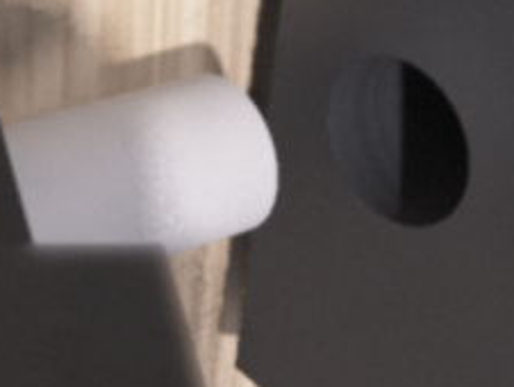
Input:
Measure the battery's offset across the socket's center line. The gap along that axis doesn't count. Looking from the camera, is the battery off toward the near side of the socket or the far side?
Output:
Far side
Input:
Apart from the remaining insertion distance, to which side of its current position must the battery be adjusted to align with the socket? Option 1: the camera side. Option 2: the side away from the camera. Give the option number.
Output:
1
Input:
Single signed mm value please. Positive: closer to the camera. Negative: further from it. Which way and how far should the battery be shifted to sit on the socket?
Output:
16
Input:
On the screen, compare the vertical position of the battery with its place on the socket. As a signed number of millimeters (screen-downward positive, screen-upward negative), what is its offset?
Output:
-6 mm
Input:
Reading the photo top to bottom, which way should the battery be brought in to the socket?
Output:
Toward the bottom
